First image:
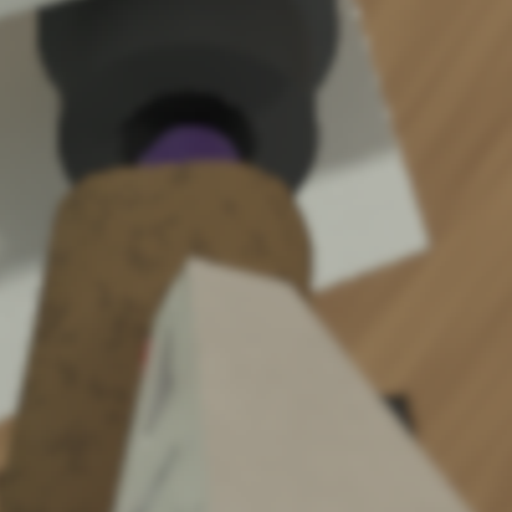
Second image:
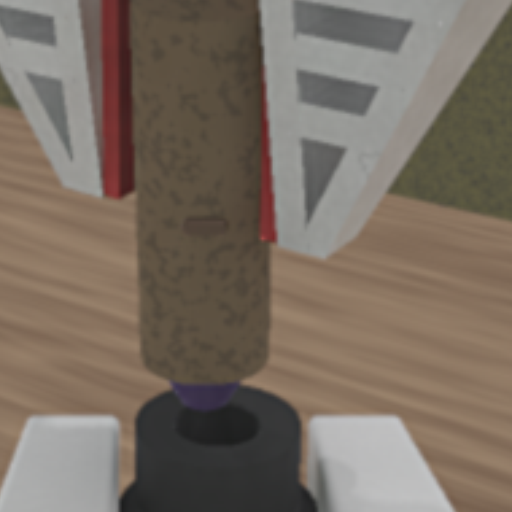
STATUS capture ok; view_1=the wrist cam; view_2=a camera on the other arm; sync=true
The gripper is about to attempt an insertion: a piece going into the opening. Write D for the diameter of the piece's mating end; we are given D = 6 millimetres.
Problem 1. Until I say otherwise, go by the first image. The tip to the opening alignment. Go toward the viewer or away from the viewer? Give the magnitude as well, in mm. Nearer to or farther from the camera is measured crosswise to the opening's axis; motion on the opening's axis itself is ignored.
away, 1.2 mm
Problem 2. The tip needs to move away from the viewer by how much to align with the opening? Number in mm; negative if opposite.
+1.2
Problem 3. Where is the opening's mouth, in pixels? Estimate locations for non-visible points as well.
[187, 143]
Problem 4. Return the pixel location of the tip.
[195, 157]
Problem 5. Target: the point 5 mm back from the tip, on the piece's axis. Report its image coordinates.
[184, 233]
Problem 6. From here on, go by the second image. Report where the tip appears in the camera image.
[204, 395]
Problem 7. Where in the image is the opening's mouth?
[217, 423]
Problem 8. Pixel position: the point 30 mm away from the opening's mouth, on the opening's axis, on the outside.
[220, 70]
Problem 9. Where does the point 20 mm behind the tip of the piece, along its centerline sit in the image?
[203, 177]
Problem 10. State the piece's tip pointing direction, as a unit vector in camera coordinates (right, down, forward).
[0.02, 0.88, 0.47]
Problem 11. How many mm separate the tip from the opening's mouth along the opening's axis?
2.2 mm
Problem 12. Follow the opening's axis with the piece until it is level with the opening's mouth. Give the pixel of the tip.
[204, 419]
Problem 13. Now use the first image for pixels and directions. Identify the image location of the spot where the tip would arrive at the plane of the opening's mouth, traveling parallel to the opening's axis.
[195, 126]
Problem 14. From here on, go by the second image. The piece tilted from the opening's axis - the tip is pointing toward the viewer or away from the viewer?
away
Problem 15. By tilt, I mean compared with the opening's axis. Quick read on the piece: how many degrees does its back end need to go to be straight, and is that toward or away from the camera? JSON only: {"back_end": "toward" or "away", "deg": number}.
{"back_end": "away", "deg": 6}
